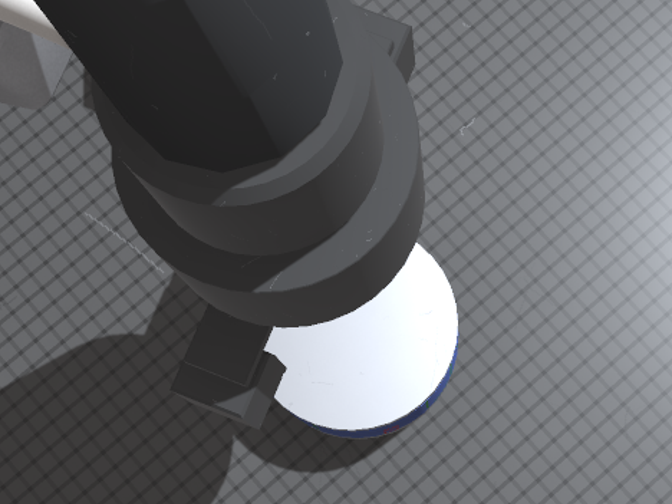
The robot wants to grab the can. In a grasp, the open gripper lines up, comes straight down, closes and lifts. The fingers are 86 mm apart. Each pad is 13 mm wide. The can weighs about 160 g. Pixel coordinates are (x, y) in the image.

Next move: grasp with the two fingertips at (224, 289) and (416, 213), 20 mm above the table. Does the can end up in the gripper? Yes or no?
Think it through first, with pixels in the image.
Way in: clear.
The fingers overlap it by 15 mm from their tips.
They meet a corner or a slope.
That's too steep for friction to hold.
Answer: No
